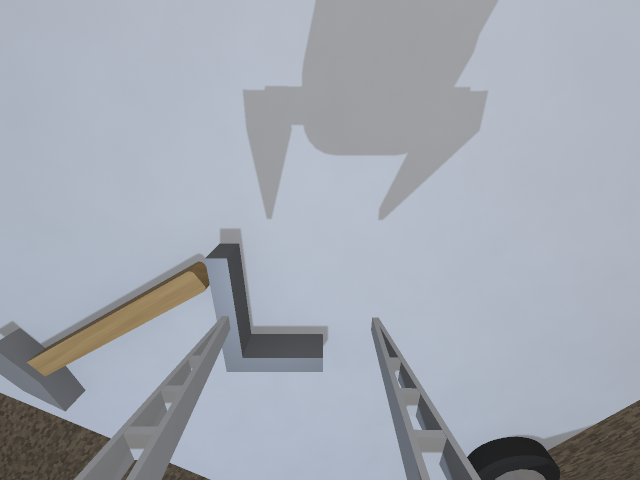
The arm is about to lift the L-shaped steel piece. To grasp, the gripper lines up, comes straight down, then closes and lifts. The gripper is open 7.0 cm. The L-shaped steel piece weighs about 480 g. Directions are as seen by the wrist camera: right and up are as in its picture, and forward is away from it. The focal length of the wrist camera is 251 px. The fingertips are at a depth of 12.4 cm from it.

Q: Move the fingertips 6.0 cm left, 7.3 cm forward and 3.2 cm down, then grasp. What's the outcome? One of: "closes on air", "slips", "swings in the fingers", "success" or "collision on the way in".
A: success

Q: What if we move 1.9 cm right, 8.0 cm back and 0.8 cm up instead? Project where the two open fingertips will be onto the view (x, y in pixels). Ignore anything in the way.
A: [174, 427] and [575, 432]

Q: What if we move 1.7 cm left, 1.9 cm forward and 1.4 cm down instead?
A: [211, 335] and [335, 337]
